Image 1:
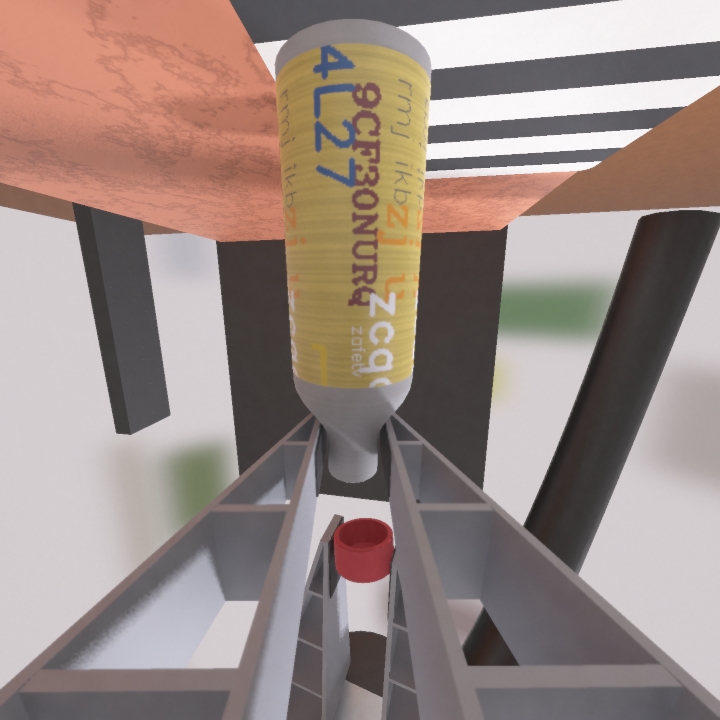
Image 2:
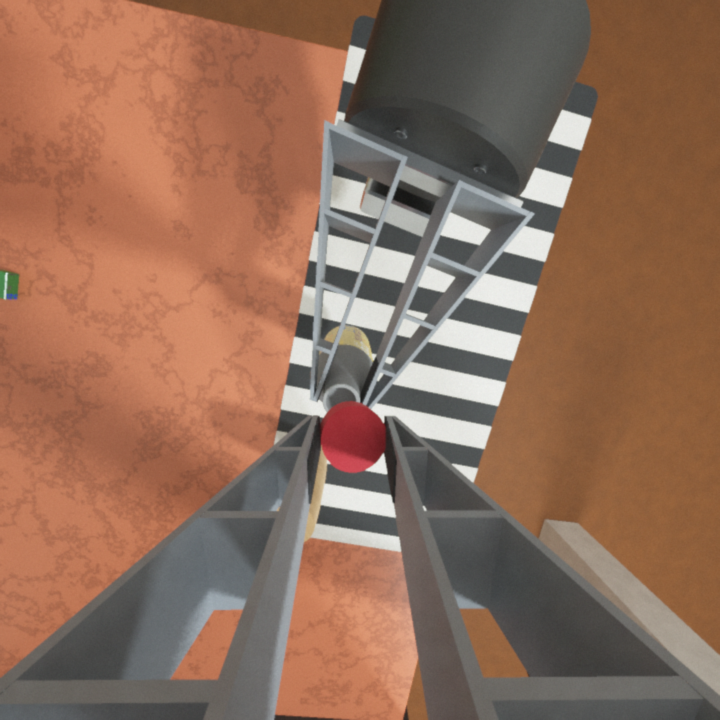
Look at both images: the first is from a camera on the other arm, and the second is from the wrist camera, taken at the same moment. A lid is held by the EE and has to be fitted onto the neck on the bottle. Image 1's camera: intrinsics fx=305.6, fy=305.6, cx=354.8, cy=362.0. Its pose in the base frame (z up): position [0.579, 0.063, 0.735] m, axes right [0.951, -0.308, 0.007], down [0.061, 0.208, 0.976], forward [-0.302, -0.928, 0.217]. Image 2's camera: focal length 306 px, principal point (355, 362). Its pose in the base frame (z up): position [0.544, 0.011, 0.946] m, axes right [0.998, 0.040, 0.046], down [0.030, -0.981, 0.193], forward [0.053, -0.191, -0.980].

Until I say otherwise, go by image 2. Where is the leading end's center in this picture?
(349, 431)

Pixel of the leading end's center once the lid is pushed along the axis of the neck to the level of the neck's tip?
(350, 401)

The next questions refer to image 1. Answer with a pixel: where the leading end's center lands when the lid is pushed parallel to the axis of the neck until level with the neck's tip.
(364, 469)

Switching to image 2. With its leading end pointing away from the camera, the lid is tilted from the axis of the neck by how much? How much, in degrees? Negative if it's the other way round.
15

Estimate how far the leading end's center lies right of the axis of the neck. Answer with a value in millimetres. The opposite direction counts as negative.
4.5

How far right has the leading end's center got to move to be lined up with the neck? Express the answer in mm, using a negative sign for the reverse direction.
-4.5

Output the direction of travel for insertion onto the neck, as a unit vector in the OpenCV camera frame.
[-0.01, -0.26, 0.96]

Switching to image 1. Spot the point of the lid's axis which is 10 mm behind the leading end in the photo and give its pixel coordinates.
(364, 556)

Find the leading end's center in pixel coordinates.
(363, 532)

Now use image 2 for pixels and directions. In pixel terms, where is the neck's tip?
(341, 401)

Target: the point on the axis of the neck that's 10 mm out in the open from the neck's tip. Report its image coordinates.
(340, 410)

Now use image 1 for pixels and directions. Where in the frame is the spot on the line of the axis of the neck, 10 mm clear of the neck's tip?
(352, 488)

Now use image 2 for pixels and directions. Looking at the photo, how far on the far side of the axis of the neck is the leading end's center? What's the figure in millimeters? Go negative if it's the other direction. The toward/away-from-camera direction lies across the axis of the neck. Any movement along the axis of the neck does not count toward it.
-0.3

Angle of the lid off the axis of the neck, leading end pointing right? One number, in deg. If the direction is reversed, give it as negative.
-8

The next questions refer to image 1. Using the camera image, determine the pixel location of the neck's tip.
(352, 467)
